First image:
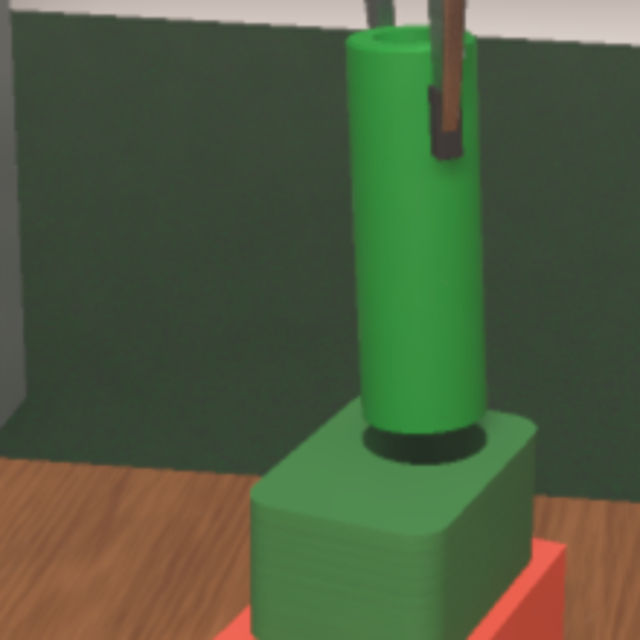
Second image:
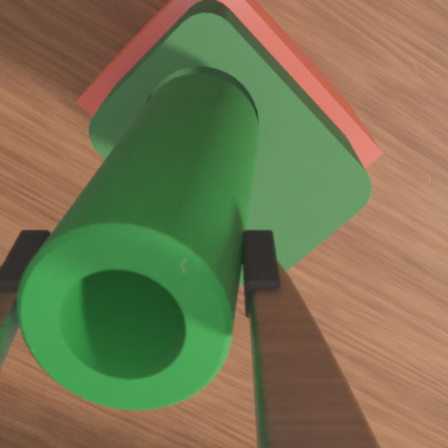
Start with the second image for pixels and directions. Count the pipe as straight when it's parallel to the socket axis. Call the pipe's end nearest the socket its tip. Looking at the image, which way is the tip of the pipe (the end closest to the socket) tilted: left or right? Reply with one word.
right
